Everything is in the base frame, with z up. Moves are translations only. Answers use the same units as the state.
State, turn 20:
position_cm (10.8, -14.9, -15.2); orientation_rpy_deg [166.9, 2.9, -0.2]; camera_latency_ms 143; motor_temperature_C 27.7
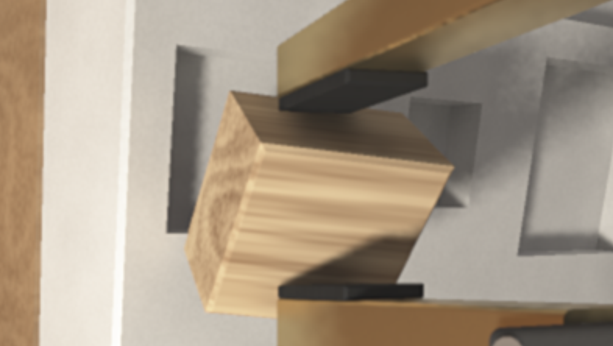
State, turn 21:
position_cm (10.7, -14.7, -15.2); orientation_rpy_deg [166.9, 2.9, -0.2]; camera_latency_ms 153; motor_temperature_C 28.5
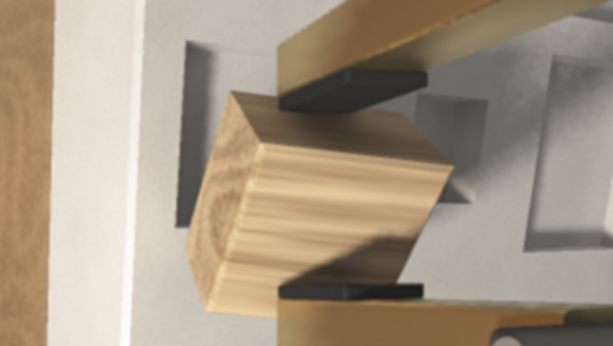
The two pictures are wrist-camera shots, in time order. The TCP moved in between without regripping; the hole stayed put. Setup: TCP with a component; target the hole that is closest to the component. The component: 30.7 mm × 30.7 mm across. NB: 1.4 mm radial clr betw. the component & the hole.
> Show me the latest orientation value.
[166.9, 2.9, -0.2]
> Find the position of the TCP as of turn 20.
(10.8, -14.9, -15.2)
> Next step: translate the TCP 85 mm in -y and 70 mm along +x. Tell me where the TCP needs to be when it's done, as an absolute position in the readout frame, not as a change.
(17.7, -23.2, -15.2)
